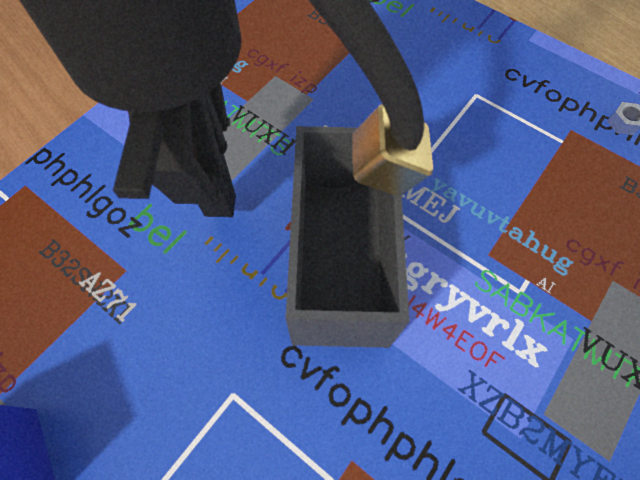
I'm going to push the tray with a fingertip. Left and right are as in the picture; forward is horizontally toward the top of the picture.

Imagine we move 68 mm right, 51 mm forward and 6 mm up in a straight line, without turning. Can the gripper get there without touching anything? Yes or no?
No
